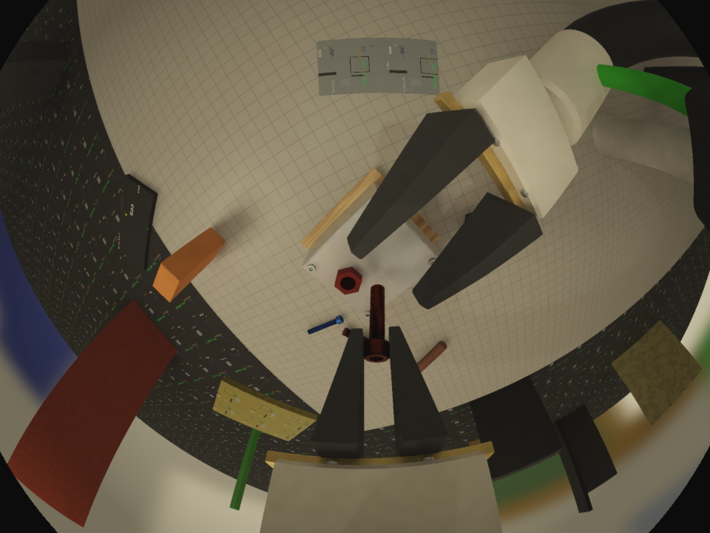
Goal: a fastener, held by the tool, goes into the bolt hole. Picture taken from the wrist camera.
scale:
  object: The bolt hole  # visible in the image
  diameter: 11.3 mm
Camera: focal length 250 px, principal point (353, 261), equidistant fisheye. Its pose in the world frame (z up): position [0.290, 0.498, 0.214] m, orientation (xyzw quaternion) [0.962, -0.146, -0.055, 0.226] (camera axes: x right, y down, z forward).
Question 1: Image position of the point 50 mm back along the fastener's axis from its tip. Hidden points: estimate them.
(376, 357)
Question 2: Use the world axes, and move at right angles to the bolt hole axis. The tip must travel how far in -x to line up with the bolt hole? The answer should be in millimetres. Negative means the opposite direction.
20.2
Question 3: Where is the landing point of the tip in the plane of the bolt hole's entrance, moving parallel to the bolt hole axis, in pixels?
(377, 282)
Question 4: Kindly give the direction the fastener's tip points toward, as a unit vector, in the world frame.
[0.14, 0.33, -0.93]
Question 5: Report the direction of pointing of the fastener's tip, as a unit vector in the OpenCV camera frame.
[0.07, -0.74, 0.67]
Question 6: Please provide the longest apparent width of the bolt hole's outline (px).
16 px
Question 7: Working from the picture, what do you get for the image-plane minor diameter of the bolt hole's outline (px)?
13 px
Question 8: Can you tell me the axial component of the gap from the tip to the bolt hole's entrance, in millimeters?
7.2 mm
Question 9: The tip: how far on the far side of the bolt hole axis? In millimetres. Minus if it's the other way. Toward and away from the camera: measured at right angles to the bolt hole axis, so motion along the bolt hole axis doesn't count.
-1.1
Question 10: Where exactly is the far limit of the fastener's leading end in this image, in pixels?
(377, 292)
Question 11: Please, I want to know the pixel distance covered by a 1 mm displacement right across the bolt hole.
1.4
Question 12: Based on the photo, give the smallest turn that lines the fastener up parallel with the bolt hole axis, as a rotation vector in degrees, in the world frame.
[-19, 8, 0]
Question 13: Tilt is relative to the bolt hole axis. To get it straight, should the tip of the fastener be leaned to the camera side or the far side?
Lean it 20.7° to the far side.
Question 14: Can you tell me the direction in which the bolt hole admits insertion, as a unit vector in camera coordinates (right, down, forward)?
[0.04, -0.45, 0.89]
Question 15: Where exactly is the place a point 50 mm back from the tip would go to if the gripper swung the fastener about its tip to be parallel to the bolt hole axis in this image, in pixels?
(381, 339)
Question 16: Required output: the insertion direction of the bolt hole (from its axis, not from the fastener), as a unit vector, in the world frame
[0.00, 0.00, -1.00]
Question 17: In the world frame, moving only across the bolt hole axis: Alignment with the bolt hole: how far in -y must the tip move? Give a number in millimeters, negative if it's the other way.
-5.2
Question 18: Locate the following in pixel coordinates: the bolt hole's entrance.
(348, 283)
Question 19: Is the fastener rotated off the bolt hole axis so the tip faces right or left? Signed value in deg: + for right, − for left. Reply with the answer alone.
1.9
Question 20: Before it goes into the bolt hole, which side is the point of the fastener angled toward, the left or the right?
It's angled toward the right.
